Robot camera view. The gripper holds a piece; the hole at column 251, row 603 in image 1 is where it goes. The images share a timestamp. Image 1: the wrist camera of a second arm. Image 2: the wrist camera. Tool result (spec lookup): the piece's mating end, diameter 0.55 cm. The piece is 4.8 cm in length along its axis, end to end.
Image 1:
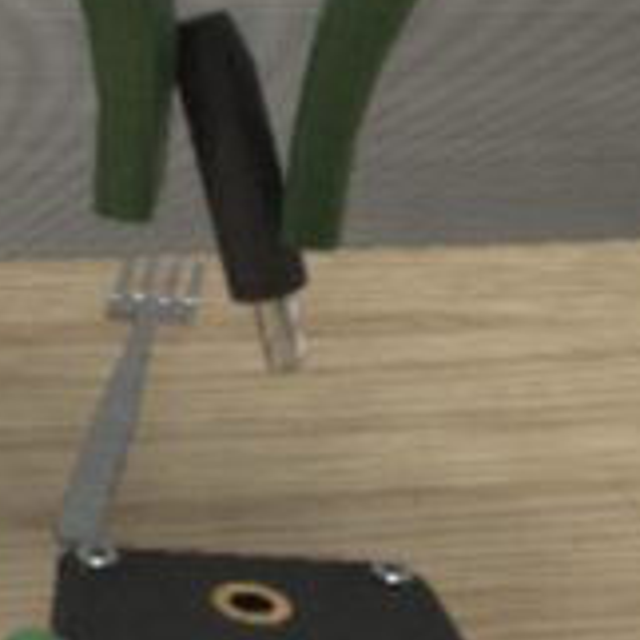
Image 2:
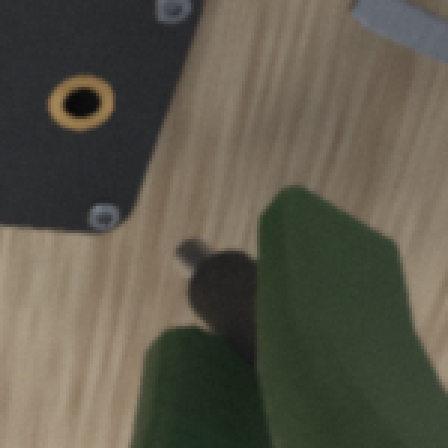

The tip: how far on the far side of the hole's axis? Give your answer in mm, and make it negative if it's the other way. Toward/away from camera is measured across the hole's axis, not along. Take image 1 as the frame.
12.0
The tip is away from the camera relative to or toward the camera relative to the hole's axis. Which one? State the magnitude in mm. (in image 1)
away, 12.0 mm
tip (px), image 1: [288, 366]
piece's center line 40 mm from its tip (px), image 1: [217, 78]
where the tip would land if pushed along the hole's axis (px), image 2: [146, 129]
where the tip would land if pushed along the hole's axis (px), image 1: [260, 562]
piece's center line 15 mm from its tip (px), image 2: [238, 298]
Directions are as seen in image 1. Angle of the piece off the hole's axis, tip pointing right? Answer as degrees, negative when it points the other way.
21
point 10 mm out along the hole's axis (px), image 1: [261, 534]
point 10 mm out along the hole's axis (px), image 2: [92, 142]
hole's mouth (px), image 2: [81, 103]
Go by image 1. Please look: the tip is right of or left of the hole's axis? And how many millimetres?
right, 0.4 mm
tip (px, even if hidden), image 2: [189, 253]
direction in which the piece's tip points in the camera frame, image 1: [0.27, 0.95, 0.18]
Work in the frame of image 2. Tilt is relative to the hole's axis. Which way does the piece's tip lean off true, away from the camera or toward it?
Away
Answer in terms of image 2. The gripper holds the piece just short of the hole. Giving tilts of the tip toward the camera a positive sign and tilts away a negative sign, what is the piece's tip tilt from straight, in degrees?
-15°
